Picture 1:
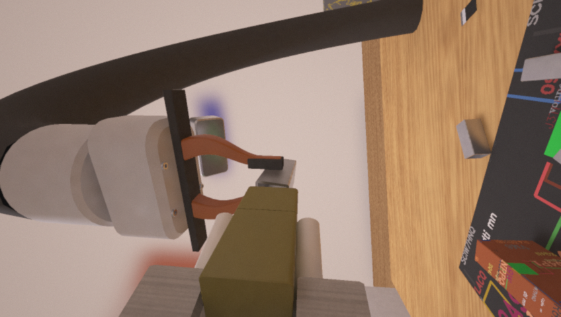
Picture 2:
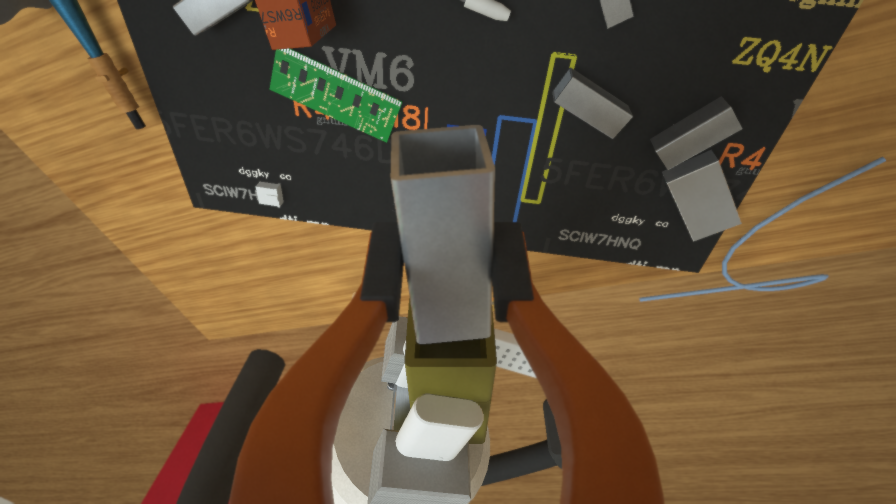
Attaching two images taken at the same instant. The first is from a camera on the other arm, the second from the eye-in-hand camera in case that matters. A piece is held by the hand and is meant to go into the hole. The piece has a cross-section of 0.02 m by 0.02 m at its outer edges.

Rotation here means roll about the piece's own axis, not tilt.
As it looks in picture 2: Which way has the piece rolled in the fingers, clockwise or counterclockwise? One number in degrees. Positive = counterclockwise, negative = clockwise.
5
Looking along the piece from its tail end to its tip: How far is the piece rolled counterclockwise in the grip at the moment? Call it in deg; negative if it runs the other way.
5
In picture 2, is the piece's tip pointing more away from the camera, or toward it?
Away
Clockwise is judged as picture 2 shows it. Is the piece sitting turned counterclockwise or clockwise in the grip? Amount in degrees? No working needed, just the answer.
Counterclockwise, 5°
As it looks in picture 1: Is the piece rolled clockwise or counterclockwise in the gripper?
Clockwise
